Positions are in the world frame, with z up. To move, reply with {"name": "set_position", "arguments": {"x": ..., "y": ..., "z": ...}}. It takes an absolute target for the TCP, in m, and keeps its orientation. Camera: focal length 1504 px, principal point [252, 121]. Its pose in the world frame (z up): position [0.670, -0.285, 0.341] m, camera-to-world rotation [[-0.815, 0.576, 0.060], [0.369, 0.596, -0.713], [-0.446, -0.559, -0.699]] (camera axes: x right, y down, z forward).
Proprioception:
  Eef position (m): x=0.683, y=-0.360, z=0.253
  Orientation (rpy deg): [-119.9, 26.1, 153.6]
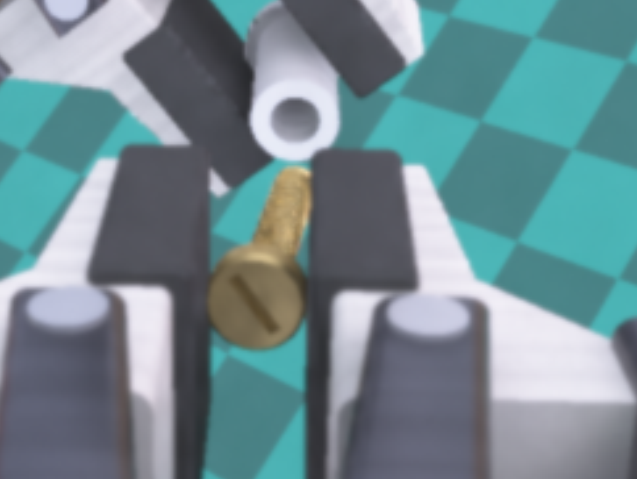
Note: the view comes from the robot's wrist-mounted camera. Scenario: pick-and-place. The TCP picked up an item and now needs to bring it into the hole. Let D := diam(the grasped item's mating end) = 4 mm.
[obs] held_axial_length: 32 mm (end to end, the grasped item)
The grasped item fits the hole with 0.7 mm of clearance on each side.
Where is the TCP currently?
x=0.683, y=-0.360, z=0.253
